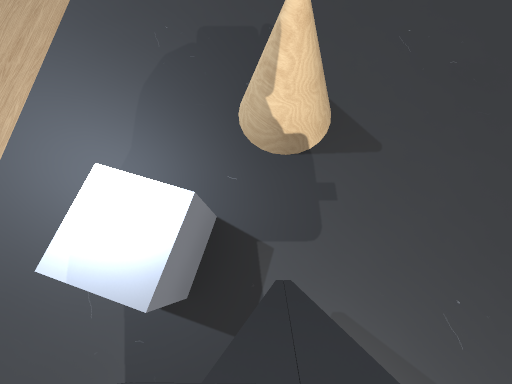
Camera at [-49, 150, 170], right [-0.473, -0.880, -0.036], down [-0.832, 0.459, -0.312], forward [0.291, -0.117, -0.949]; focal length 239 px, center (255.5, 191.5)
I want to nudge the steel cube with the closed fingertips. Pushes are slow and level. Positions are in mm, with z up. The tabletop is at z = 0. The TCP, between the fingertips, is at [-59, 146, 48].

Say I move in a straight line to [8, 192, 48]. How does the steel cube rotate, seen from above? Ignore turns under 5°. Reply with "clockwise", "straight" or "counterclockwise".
counterclockwise
